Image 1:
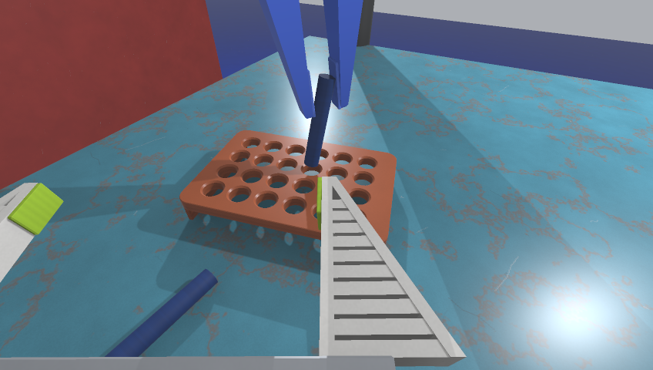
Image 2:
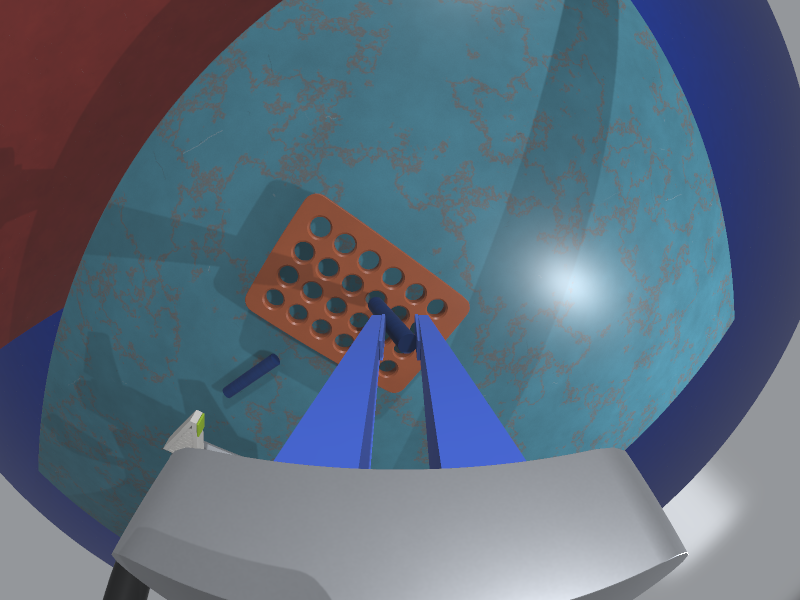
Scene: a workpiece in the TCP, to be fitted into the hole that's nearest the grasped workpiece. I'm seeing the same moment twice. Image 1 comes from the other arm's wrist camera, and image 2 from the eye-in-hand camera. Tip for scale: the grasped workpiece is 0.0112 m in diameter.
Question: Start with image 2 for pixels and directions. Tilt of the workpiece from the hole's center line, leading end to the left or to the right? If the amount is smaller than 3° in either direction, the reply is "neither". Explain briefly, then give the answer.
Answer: Leading end at (375, 304)
50 mm back along its center line: (398, 332)
If it were straight, that would be at (381, 336)
The difference has a component of 17.5 px to the right
At about 1.8 px/mm, that's 17.5 / 1.8 = 9.7 mm
Its rear end leans asin(9.7 / 50) = 11° that way, so its leading end points to the left
=> left
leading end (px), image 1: (311, 163)
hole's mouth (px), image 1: (311, 168)
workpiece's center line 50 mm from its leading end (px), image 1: (323, 100)
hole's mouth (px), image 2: (375, 301)
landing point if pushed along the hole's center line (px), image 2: (375, 301)
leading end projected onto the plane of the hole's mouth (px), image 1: (311, 169)
